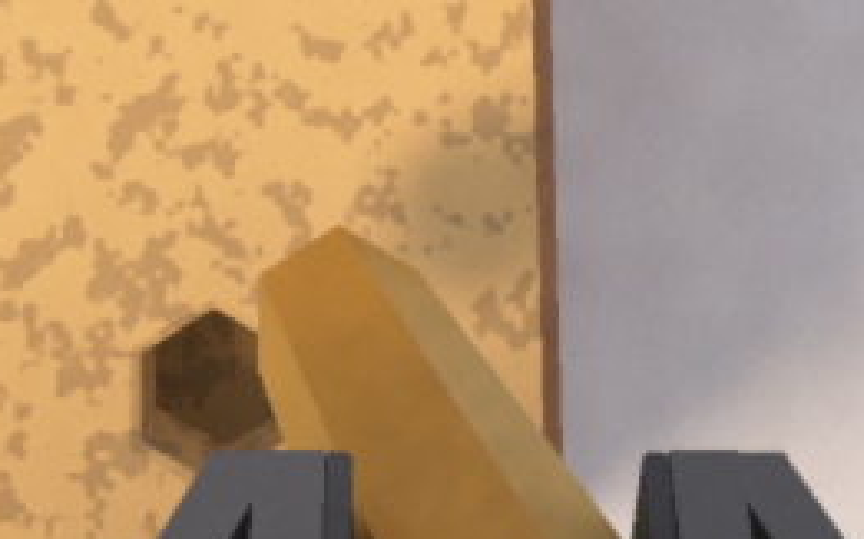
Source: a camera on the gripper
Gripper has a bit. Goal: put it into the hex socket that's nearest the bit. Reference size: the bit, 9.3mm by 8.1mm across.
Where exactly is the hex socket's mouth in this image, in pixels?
(214, 398)
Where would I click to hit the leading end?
(336, 316)
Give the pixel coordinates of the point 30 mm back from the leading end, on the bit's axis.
(446, 517)
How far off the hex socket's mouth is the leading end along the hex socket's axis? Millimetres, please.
11.3 mm
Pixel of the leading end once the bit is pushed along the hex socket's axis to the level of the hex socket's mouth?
(342, 269)
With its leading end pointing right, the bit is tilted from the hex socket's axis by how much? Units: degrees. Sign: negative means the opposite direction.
-9.5
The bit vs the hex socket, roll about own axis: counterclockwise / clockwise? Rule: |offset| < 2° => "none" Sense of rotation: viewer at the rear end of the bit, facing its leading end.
none
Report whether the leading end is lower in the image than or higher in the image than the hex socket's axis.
Higher
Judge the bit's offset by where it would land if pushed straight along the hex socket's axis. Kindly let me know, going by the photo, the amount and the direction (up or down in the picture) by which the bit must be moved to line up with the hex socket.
Down, 7.0 mm
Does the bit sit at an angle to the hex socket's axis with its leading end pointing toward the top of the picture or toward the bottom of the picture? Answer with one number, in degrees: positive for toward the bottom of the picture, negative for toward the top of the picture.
-1.0
